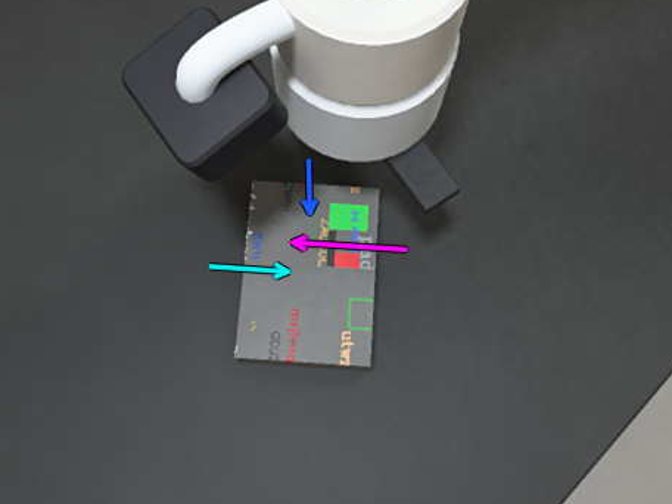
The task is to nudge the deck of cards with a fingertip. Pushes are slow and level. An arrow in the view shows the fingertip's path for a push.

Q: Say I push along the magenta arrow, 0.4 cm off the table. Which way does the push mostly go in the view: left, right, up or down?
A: left

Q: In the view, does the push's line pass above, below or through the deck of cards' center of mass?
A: Above it

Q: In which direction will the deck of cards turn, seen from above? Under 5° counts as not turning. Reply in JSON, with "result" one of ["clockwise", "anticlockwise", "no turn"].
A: {"result": "anticlockwise"}
